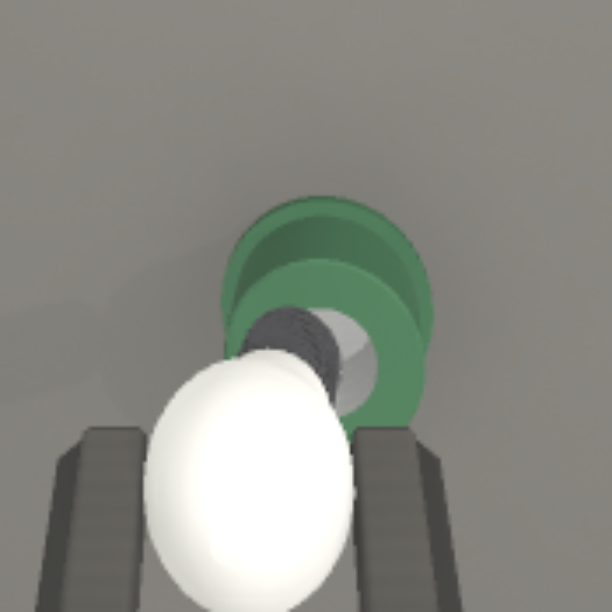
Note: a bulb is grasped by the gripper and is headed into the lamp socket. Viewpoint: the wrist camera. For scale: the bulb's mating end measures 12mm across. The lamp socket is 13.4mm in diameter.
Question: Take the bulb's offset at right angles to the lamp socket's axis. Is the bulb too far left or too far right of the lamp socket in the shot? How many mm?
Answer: Left, 3.7 mm

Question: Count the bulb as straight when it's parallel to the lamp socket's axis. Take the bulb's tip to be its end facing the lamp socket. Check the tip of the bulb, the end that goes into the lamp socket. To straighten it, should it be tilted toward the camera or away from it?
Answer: Toward the camera

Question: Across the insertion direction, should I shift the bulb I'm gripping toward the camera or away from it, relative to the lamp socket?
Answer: I should shift it away from the camera.

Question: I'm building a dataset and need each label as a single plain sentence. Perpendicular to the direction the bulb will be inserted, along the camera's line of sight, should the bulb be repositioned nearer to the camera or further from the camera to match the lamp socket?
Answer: It should be repositioned further from the camera.

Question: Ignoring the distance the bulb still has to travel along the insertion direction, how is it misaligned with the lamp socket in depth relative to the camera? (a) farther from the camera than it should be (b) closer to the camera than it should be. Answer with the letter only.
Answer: b

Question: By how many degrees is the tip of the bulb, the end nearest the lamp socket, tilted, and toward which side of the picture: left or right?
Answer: 6° to the right

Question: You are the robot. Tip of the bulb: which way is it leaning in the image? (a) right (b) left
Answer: a

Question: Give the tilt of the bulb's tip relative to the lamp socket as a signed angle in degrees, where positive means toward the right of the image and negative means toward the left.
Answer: +6°
